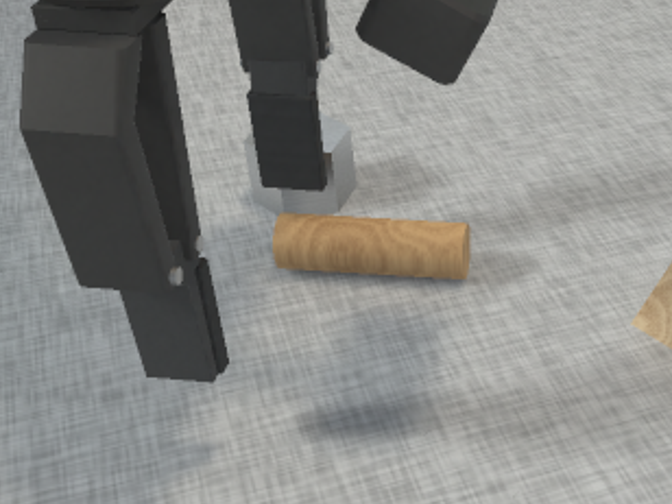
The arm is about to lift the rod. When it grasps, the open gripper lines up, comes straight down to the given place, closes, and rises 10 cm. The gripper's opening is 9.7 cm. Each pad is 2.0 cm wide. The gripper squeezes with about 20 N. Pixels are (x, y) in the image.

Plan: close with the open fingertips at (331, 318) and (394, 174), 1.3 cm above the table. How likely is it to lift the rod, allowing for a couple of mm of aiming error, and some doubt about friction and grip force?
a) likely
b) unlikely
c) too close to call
c
